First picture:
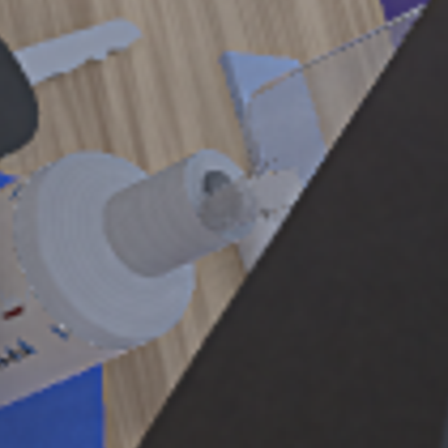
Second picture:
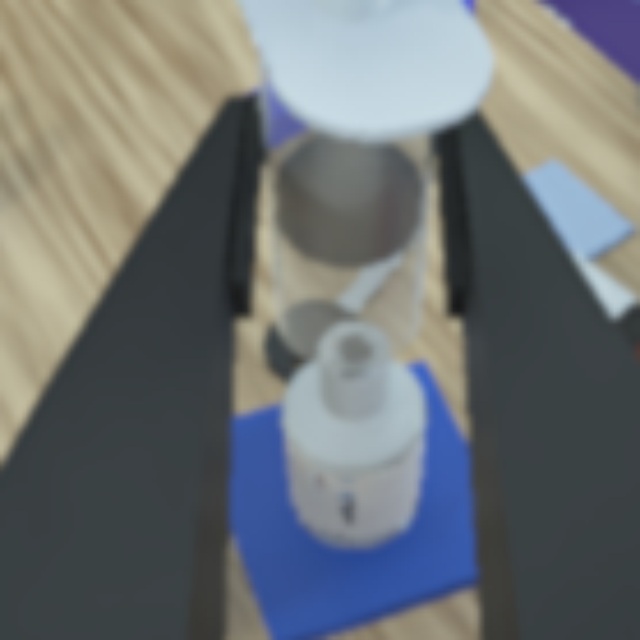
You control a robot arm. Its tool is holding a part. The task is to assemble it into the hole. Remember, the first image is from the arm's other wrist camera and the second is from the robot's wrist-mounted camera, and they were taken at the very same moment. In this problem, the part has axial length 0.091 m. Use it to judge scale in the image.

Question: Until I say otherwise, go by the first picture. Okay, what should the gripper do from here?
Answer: Shift the part 1.7 mm up in the image and 3.7 mm away from the camera. Then slide it straight in.
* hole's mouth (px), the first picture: (222, 194)
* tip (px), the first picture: (212, 214)
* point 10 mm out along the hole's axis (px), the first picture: (285, 164)
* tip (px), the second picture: (348, 367)
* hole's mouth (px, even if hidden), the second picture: (354, 349)
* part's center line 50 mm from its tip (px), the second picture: (349, 152)
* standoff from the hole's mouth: 0.4 mm
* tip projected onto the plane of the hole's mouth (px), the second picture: (348, 368)
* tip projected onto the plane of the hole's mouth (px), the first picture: (210, 215)
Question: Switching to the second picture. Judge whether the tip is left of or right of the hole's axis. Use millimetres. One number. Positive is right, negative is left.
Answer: -0.9
